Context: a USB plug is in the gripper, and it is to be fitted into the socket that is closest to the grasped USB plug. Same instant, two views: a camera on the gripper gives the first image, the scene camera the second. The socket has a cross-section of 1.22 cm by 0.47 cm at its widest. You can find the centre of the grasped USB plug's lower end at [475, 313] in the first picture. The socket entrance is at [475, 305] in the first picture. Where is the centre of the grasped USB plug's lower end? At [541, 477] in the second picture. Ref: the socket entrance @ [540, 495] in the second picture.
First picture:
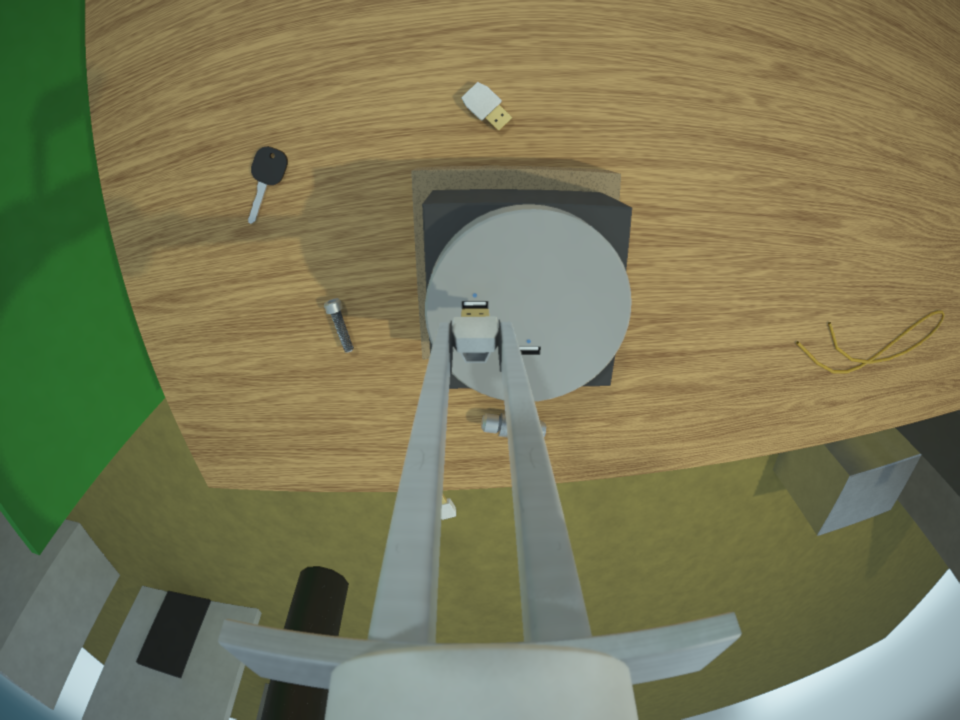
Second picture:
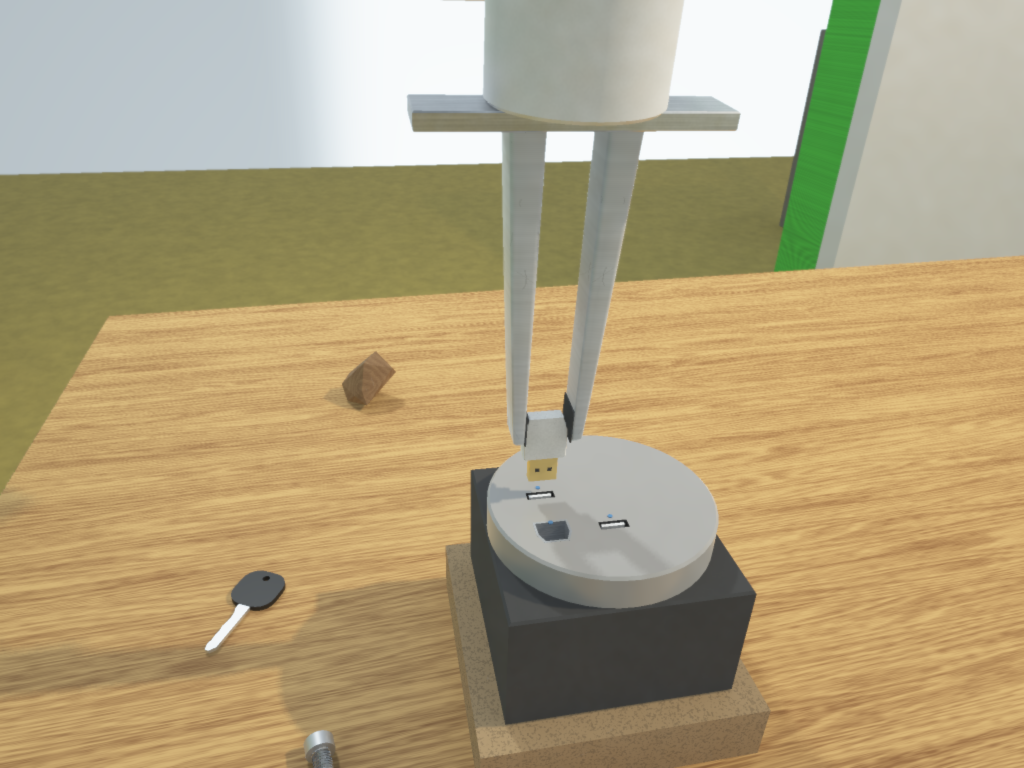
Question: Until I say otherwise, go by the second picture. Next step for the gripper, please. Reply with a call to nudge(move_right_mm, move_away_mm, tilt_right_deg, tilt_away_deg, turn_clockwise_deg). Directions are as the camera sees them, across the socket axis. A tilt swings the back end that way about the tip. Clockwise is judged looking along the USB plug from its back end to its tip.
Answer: nudge(0.0, 0.0, 0, 0, 0)

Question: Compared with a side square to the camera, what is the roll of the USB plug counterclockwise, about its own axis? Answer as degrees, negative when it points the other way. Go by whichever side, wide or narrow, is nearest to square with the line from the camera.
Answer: 15
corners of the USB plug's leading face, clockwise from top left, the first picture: [461, 309], [488, 308], [488, 318], [461, 318]
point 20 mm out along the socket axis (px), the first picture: [475, 323]
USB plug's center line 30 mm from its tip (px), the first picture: [475, 344]
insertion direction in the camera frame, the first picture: [-0.01, -0.48, 0.88]
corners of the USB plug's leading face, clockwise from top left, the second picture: [526, 475], [553, 473], [556, 479], [528, 482]
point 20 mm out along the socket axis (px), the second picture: [542, 456]
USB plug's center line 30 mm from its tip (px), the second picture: [544, 417]
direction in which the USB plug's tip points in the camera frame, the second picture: [-0.03, 0.88, 0.48]
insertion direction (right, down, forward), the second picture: [-0.03, 0.88, 0.48]
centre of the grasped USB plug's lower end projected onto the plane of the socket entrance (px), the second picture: [540, 495]
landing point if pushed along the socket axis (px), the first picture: [475, 305]
